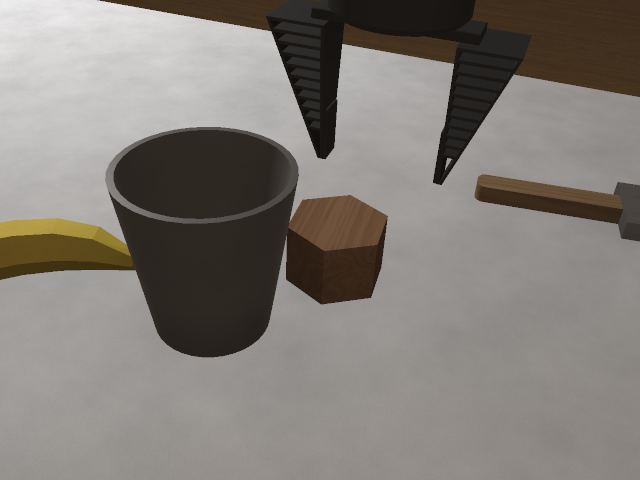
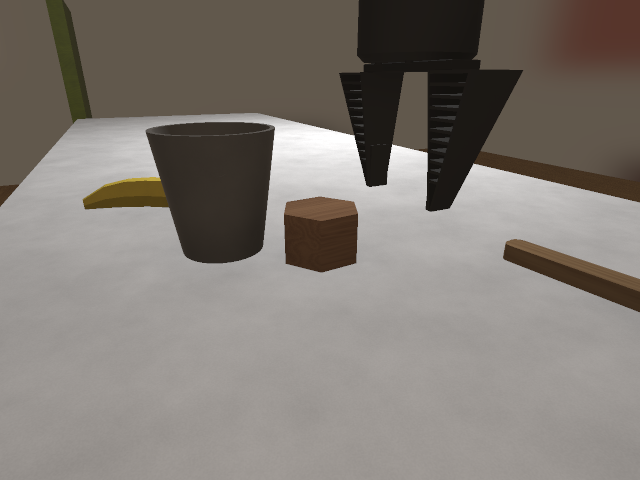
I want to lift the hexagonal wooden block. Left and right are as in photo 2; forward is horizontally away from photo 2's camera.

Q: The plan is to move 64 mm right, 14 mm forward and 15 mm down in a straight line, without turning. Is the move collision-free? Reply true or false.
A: true
